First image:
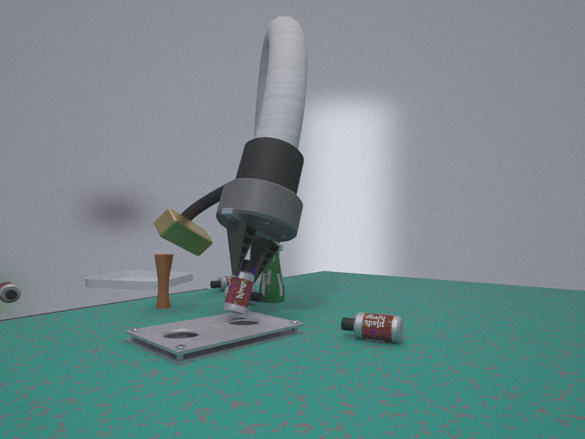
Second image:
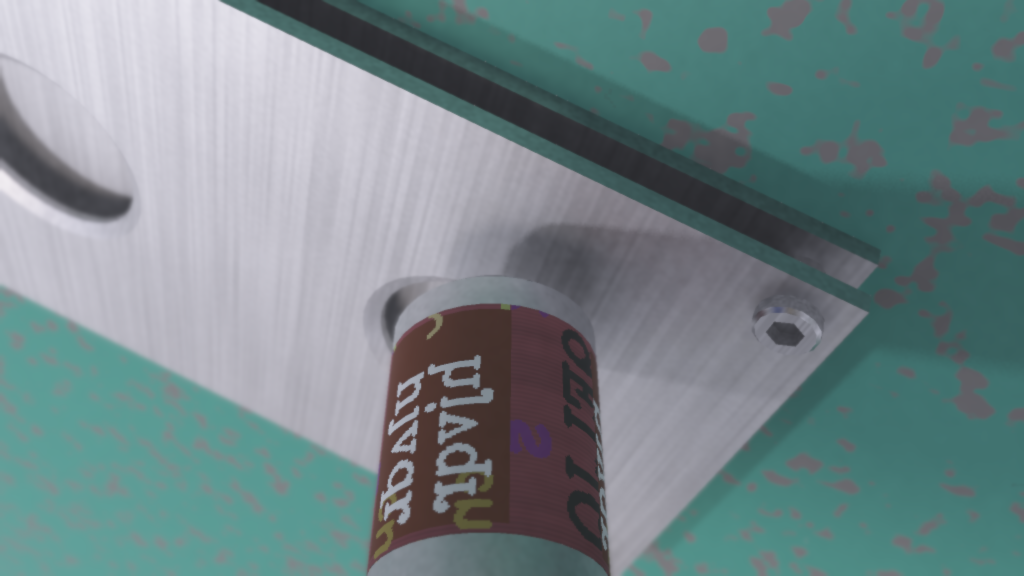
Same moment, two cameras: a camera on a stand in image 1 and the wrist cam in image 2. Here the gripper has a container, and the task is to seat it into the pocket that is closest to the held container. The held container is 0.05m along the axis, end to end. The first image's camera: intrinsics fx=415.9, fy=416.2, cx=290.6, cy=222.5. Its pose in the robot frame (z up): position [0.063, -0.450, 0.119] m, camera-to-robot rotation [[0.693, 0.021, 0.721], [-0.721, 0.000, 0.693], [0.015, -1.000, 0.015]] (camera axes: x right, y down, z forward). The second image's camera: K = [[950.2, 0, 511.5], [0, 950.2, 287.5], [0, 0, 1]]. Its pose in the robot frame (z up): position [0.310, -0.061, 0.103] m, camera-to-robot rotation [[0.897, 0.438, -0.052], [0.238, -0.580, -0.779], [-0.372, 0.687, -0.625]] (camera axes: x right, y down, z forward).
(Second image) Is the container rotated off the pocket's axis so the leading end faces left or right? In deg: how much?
left, 20.5°
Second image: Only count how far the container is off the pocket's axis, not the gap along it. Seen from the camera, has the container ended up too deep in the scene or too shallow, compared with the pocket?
Too shallow
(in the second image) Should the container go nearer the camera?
No
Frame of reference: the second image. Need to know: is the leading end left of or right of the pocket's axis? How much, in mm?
right, 0.5 mm
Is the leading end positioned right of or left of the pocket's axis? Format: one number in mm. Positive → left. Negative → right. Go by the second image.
-0.5
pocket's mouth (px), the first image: (244, 321)
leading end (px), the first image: (234, 312)
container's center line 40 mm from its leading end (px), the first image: (244, 270)
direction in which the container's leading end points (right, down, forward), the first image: [-0.20, 0.92, -0.33]
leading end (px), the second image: (494, 329)
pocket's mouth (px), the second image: (471, 364)
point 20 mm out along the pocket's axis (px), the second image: (401, 492)
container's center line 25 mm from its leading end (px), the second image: (489, 538)
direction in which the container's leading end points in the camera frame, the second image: [0.01, -0.75, 0.66]
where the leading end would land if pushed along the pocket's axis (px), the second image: (513, 294)
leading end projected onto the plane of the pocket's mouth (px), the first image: (234, 318)
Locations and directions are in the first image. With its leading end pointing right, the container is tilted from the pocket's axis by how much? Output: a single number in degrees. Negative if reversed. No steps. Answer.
-13.0
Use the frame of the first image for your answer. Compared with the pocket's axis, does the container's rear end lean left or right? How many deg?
right, 13.0°
